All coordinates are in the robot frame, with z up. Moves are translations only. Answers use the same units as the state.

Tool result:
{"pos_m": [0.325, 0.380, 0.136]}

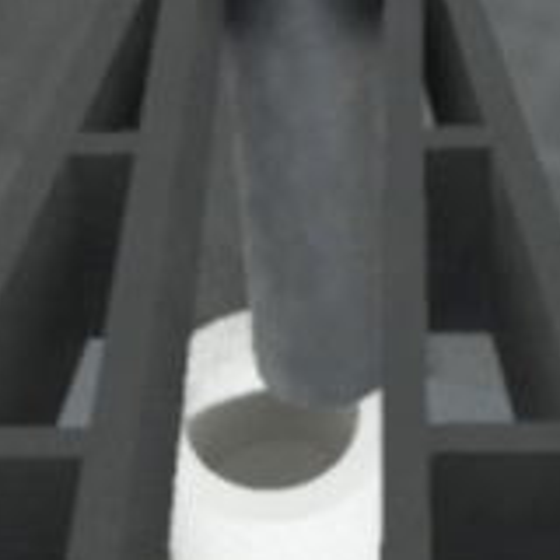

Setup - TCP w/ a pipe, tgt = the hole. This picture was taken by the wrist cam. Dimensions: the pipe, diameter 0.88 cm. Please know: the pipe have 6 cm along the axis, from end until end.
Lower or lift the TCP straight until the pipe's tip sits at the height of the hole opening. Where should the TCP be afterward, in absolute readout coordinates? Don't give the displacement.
[0.325, 0.380, 0.128]
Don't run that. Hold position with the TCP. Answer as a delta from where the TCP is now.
[0.000, 0.000, 0.000]
